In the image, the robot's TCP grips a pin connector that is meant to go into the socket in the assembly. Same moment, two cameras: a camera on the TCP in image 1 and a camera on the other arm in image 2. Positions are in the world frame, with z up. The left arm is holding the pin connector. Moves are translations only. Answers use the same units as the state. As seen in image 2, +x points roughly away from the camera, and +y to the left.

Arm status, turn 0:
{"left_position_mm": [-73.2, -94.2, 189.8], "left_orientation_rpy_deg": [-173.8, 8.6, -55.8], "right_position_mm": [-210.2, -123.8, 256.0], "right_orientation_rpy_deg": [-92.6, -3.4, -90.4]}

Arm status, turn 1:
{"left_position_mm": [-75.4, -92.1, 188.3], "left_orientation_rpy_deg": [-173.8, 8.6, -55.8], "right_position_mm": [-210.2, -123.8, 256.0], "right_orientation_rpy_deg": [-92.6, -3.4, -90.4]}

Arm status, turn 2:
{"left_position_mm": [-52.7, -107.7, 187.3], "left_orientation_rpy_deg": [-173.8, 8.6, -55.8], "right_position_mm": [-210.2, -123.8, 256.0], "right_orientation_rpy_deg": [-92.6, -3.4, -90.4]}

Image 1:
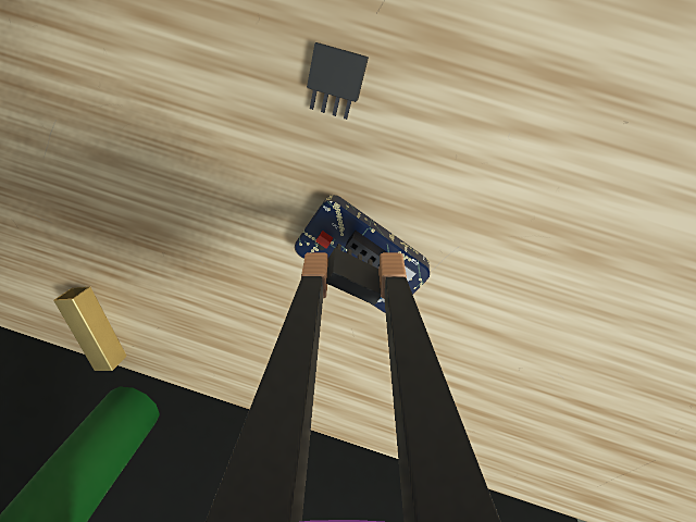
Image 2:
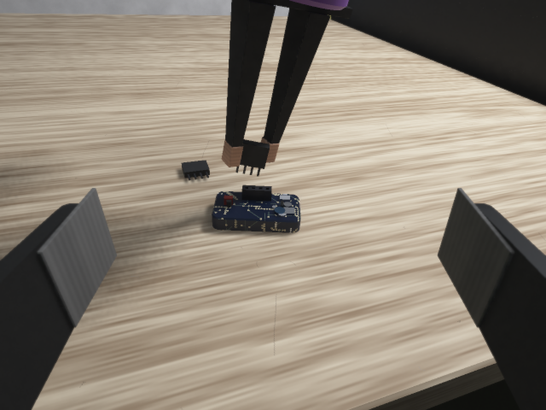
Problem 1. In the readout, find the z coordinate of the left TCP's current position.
187.3

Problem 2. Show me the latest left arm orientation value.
[-173.8, 8.6, -55.8]
